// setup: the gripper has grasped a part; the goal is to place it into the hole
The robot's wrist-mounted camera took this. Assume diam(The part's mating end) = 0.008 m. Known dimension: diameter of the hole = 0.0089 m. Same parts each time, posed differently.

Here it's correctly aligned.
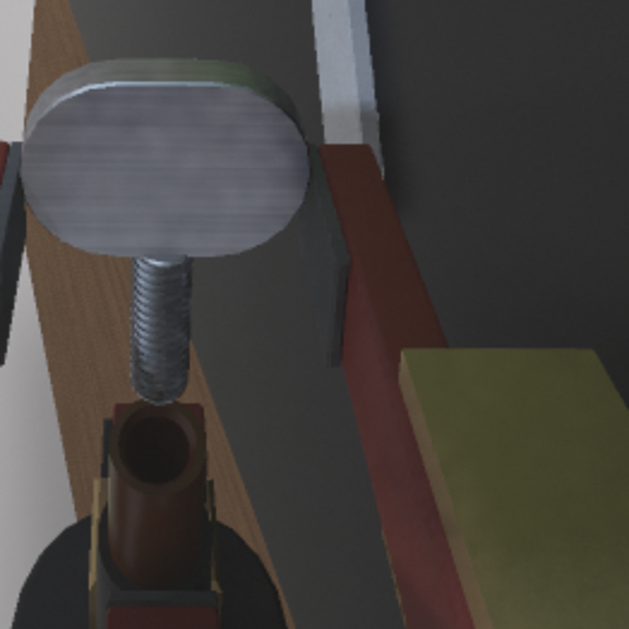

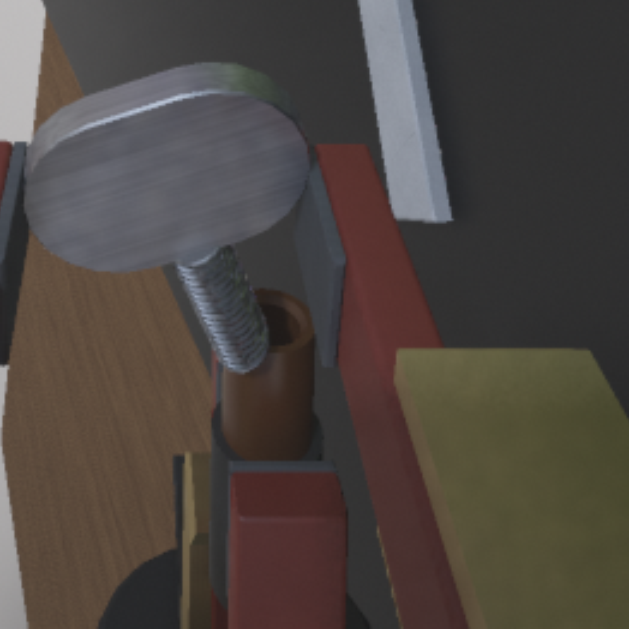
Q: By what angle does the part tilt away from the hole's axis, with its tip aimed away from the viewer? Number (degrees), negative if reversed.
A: 22
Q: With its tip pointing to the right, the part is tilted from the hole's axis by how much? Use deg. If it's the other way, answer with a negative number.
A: 17
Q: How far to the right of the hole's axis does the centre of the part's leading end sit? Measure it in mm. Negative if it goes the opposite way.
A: -3
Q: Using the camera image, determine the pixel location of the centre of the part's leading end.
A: [243, 343]
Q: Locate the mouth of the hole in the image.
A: [269, 318]
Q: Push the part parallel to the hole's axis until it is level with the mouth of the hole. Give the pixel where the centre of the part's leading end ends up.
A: [243, 356]

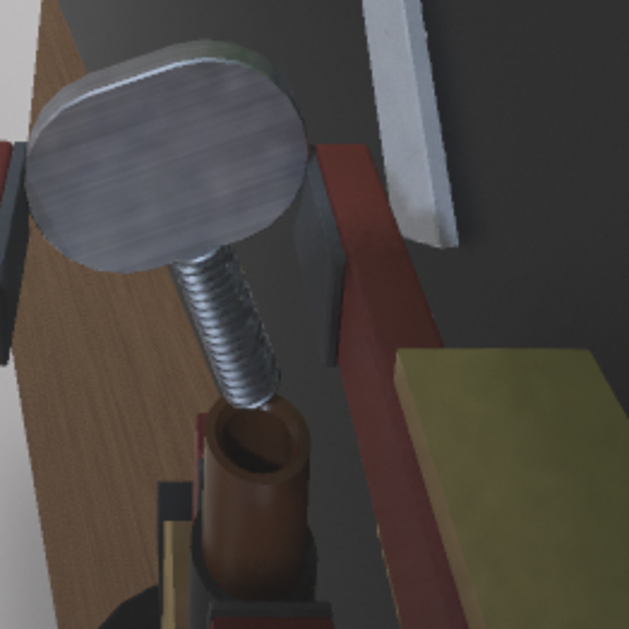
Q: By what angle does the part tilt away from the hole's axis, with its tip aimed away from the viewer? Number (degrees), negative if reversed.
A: 4
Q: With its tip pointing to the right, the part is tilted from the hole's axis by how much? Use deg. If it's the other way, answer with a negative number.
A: 20
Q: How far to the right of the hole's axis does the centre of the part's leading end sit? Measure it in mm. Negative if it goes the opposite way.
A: -1
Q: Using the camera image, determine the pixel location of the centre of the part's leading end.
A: [252, 382]
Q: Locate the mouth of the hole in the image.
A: [257, 433]
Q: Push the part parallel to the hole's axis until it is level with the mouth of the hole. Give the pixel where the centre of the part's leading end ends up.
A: [251, 410]

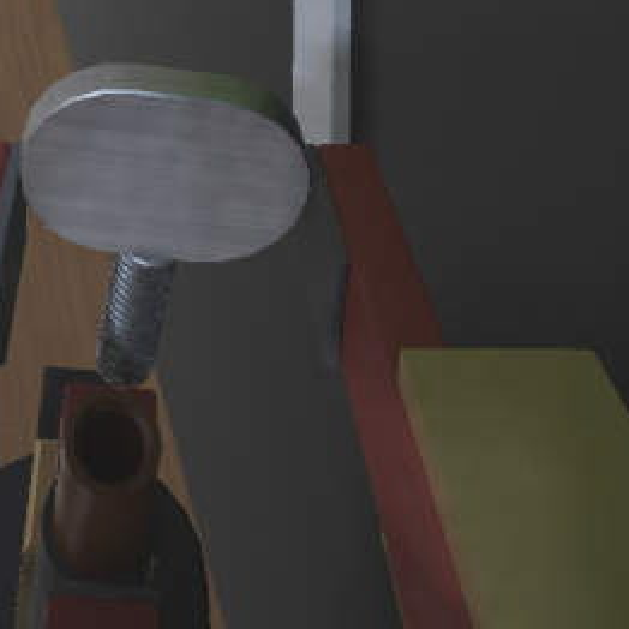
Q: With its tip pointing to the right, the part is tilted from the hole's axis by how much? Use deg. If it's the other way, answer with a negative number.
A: -2
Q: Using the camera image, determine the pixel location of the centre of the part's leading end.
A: [124, 360]
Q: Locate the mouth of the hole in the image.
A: [112, 440]
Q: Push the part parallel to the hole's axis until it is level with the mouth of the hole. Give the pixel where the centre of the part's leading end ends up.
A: [116, 406]

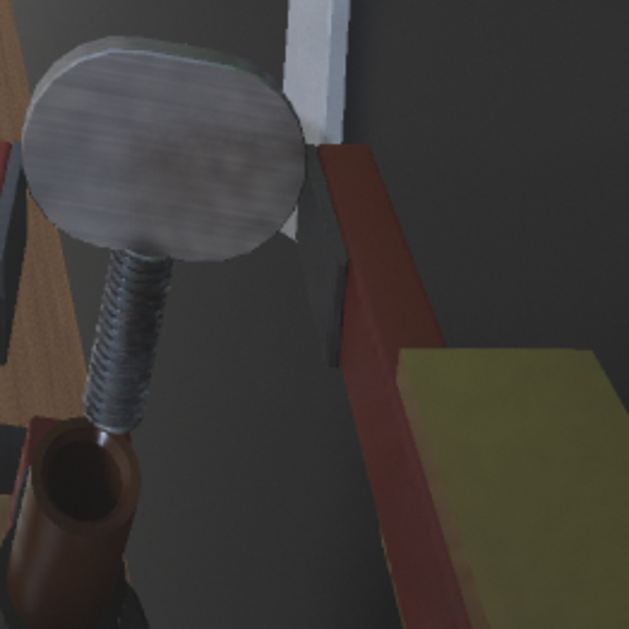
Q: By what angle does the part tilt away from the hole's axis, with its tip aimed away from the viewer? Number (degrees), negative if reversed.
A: -12
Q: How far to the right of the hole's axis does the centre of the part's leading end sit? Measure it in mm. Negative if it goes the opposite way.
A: 1
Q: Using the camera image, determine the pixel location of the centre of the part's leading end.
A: [112, 409]
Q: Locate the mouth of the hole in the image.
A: [86, 473]
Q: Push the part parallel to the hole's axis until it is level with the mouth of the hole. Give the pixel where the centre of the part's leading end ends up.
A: [109, 419]

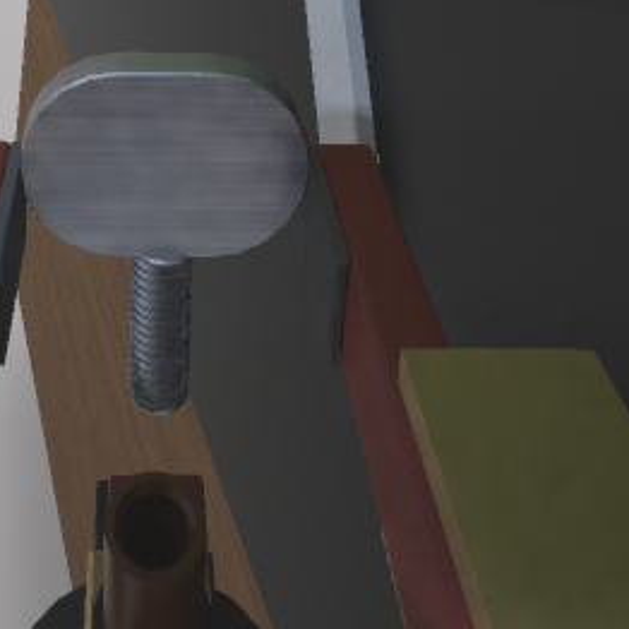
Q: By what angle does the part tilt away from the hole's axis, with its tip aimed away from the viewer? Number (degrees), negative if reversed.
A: -3
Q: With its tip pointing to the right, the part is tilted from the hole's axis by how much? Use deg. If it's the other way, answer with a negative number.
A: 0
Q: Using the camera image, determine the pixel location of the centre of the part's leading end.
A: [158, 389]
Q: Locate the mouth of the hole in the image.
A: [155, 524]
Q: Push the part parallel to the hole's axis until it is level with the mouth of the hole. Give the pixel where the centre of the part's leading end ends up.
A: [155, 488]

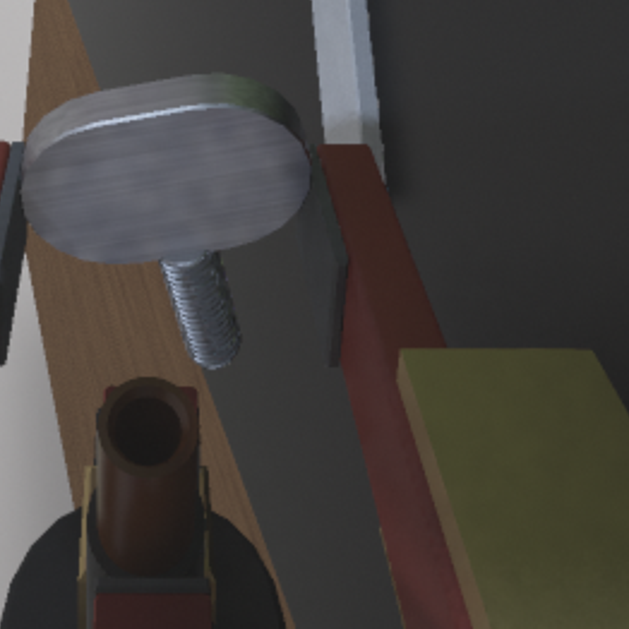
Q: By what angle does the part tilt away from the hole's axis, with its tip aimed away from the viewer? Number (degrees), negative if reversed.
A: 12
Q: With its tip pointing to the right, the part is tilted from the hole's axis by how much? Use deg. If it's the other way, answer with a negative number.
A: 12
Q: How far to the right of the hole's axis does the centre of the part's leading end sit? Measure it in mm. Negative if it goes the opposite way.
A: 8
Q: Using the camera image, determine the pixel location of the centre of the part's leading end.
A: [213, 339]
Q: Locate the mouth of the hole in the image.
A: [148, 424]
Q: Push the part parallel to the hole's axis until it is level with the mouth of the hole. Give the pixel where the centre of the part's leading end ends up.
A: [212, 370]
